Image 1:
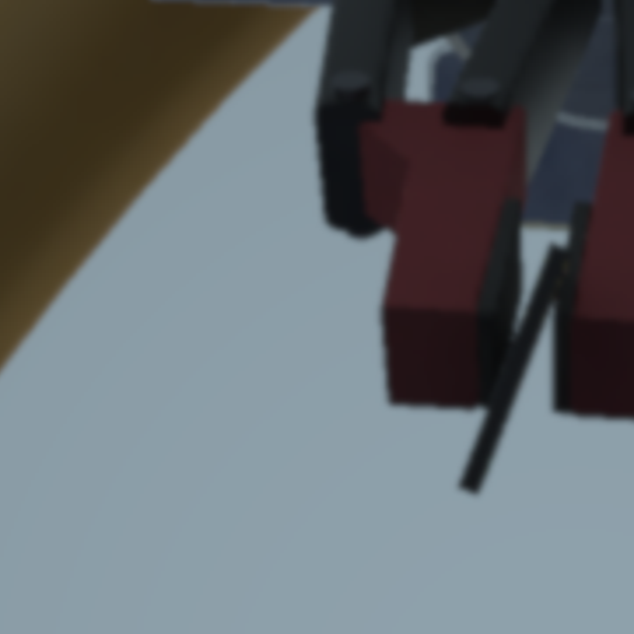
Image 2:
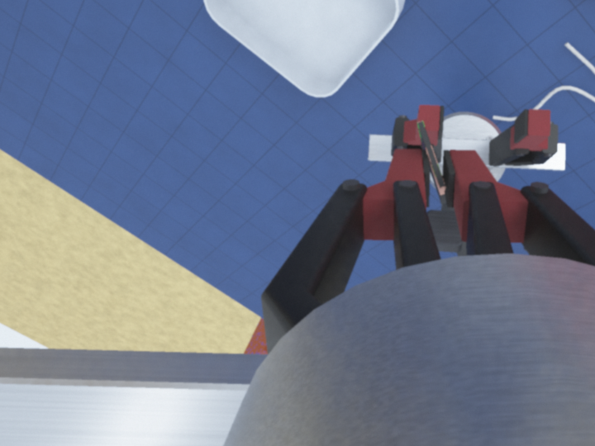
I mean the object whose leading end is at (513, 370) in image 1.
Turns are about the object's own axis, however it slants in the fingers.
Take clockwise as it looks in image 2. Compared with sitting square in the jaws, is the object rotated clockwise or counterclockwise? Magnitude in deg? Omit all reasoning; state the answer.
Counterclockwise, 18.2°

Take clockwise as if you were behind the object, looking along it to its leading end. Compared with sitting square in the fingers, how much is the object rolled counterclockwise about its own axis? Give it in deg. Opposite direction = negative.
18.2
